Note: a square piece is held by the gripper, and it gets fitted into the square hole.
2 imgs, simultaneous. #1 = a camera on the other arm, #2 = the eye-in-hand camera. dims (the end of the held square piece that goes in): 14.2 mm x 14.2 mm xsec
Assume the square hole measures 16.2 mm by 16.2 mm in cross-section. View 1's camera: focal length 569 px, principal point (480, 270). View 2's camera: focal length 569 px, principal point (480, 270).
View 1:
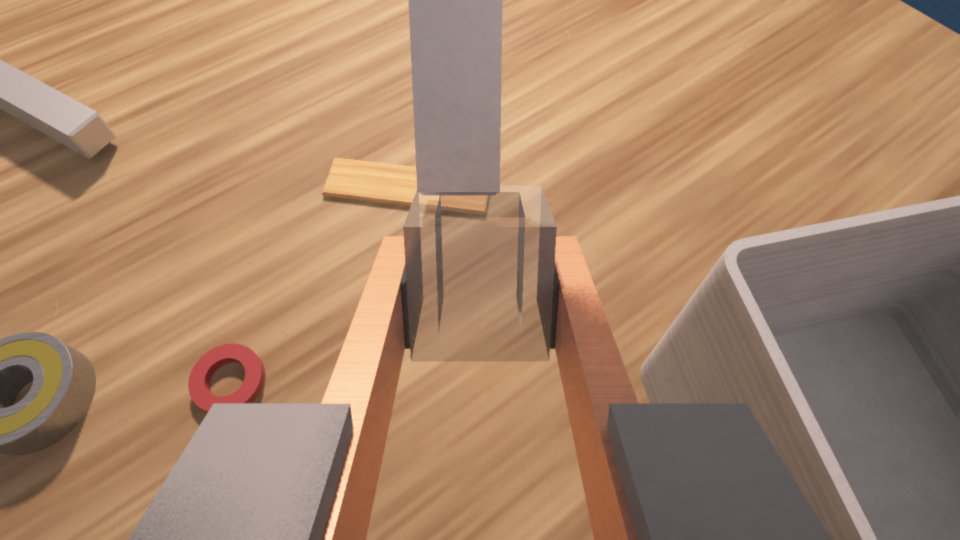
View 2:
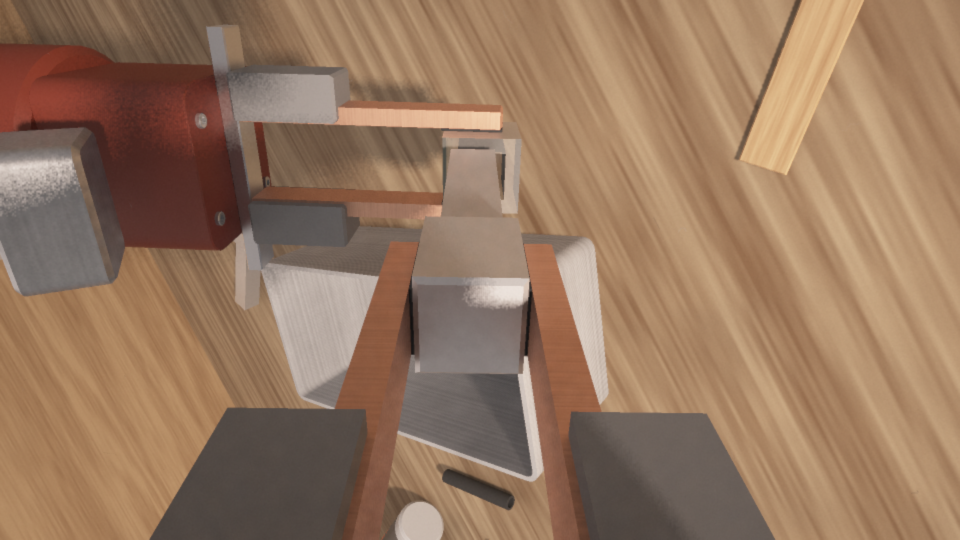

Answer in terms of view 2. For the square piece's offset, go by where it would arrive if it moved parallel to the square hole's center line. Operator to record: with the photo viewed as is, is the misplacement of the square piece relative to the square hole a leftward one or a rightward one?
Leftward
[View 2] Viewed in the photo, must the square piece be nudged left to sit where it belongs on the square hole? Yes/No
No
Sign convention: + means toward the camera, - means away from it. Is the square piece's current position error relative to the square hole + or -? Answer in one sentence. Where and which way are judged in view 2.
The error is +.
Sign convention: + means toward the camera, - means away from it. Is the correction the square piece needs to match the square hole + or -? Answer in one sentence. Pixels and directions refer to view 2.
The correction is -.
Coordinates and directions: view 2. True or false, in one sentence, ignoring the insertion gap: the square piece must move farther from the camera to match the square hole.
True, it must move farther from the camera.
